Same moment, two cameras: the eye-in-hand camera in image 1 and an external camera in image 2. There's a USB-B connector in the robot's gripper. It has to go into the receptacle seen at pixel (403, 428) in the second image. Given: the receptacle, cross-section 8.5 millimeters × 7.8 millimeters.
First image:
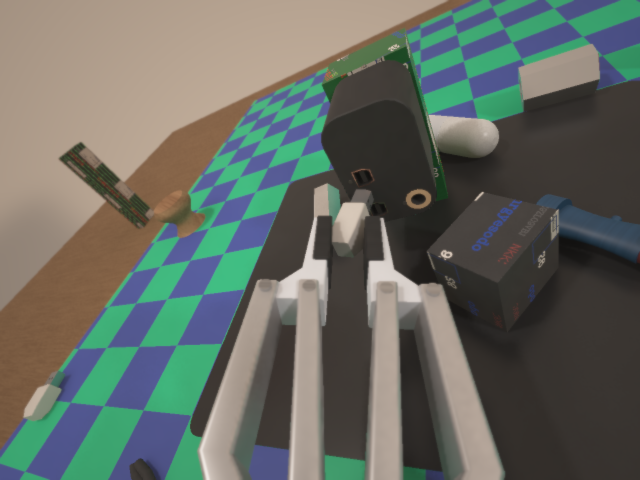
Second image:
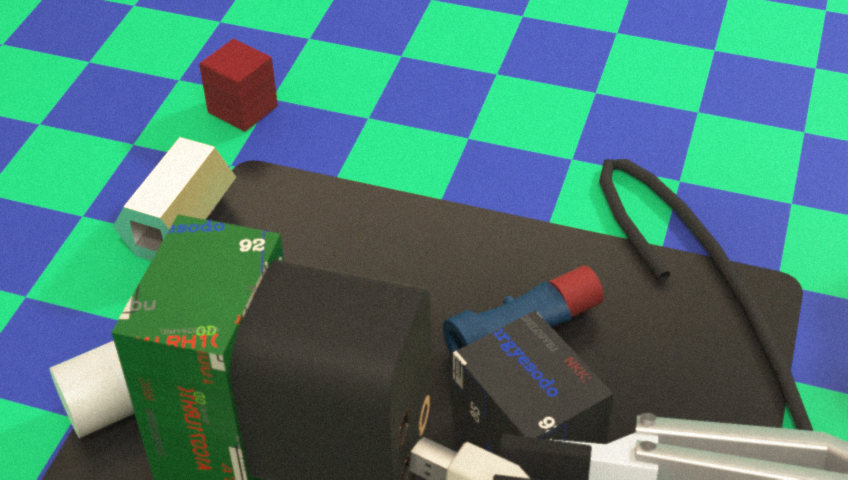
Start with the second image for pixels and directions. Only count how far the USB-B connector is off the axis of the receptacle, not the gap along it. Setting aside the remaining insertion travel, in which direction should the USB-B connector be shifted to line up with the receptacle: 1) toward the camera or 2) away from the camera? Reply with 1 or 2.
1
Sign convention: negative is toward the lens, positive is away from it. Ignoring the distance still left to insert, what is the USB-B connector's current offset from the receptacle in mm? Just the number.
5.4
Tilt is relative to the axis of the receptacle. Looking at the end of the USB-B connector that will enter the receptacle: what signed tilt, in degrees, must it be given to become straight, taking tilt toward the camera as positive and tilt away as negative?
7°
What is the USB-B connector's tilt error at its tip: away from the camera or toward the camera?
The tip is off by 7° away from the camera.
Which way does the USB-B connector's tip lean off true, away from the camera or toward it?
Away
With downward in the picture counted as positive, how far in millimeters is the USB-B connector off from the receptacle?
+5.5 mm
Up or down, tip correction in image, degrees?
Down 12°
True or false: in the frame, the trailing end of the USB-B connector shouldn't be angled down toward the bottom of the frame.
True
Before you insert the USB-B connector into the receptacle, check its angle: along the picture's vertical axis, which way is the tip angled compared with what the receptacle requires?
Up
